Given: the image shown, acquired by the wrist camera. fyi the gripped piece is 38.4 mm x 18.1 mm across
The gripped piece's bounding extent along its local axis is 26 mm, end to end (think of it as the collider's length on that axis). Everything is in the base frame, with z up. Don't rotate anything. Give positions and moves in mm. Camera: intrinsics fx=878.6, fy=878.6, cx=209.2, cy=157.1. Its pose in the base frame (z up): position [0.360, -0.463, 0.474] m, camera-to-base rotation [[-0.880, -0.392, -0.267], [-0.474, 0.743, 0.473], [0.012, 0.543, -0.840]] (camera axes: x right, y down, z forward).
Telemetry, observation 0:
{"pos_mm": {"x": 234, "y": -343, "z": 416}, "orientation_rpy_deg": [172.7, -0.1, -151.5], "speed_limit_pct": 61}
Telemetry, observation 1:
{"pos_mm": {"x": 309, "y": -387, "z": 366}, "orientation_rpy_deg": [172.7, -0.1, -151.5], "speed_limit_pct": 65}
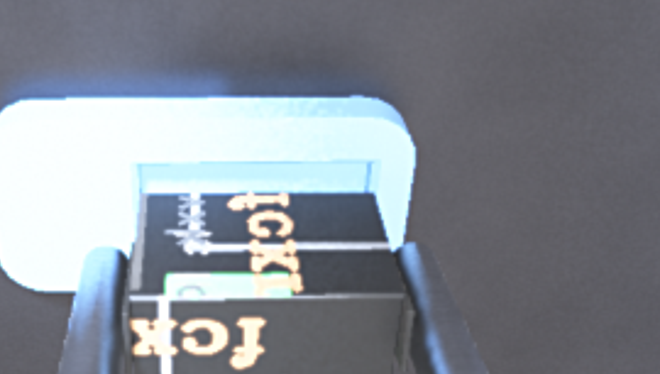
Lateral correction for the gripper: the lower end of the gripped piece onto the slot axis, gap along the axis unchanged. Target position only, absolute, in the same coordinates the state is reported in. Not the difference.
{"x": 309, "y": -387, "z": 366}
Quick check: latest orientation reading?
[172.7, -0.1, -151.5]
